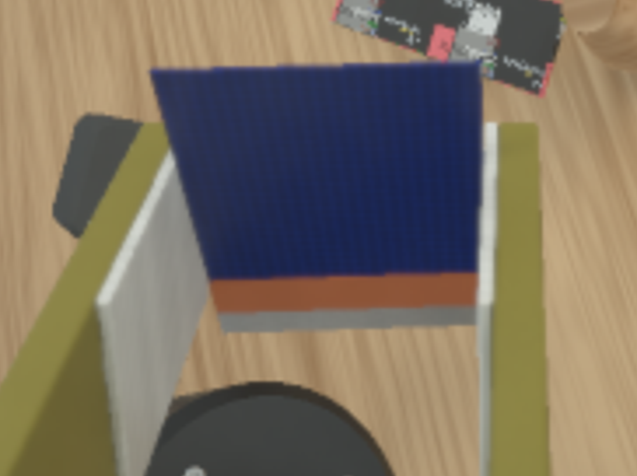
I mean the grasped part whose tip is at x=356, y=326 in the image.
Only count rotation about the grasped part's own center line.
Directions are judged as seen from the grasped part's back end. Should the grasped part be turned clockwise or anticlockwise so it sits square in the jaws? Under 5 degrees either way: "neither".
neither

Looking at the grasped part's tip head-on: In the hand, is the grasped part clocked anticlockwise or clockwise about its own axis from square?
clockwise

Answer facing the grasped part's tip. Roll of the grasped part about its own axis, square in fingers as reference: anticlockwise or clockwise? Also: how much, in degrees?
1.9 degrees clockwise

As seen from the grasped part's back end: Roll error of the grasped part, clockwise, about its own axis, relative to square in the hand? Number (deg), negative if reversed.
-1.9
